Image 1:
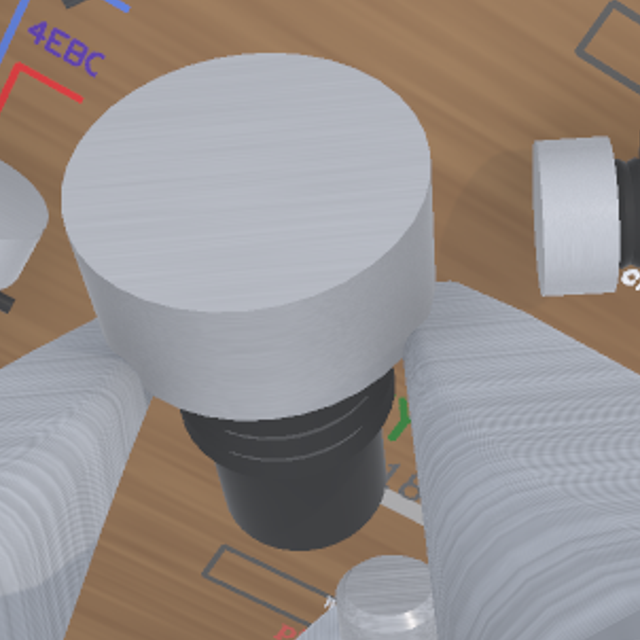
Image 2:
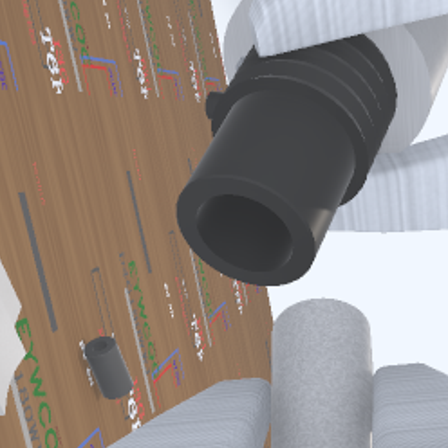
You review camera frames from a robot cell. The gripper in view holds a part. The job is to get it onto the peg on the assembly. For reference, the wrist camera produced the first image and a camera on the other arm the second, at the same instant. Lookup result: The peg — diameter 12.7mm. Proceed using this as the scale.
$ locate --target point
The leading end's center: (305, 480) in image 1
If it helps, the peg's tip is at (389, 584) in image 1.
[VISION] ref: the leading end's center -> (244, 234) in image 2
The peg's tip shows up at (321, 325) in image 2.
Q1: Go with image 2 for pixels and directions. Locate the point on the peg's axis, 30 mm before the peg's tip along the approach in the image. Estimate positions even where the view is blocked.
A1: (317, 179)
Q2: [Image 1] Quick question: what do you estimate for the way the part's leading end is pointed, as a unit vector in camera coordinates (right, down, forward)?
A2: [0.08, 0.64, 0.77]
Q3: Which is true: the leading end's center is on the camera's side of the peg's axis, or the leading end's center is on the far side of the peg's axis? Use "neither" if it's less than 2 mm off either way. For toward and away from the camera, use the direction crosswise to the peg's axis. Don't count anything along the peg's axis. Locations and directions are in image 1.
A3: Far side
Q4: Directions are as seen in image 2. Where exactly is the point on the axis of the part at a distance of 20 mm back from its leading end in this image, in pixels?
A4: (293, 140)
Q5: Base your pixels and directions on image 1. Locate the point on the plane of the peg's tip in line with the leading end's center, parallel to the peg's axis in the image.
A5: (313, 540)
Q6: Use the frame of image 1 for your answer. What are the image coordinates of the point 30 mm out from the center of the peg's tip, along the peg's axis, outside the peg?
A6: (367, 367)
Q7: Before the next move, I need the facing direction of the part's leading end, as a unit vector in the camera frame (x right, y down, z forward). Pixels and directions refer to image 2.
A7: [-0.27, 0.75, -0.60]
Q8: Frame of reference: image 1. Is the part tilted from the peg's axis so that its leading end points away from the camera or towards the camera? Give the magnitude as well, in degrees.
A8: 19° away
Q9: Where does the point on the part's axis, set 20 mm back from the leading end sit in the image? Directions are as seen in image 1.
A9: (285, 377)
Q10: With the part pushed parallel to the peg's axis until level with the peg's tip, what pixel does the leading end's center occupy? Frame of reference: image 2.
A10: (242, 284)
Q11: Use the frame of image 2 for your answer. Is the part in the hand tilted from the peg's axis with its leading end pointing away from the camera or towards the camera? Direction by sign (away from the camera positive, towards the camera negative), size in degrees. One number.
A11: 3
